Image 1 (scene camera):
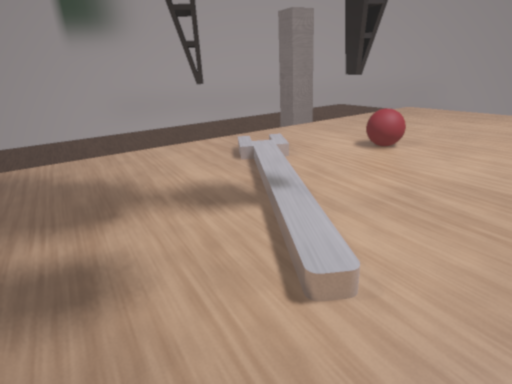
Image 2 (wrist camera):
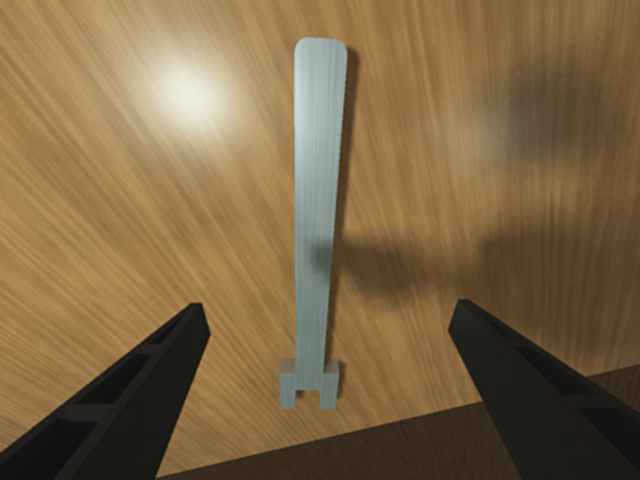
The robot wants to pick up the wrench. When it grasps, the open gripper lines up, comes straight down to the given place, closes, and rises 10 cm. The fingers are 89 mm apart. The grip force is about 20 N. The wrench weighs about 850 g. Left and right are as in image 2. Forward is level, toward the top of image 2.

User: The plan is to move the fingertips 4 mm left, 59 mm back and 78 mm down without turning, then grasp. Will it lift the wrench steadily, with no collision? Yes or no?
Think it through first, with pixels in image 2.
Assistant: Open fingertips: (258, 300) and (376, 298)
Their height above the table: 8 mm
Way in: clear.
The fingers overlap it by 6 mm from their tips.
Width at the pads: 24 mm
Once gripped, the pads press on it head-on.
Weight: about 850 g
Center of mass: (311, 301), 2 mm horizontally from the middle of where it's gripped
The pads can hold that.
Answer: Yes

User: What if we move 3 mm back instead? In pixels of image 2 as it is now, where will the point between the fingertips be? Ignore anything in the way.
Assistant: (330, 324)

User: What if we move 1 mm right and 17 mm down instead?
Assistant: (331, 287)

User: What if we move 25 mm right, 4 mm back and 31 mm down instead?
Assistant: (378, 275)

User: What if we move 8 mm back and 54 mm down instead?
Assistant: (324, 257)

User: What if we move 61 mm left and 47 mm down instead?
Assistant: (209, 252)

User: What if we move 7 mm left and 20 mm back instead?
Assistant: (312, 355)

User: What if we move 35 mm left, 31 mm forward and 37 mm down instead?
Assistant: (246, 202)

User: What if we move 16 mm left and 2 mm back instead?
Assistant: (285, 322)
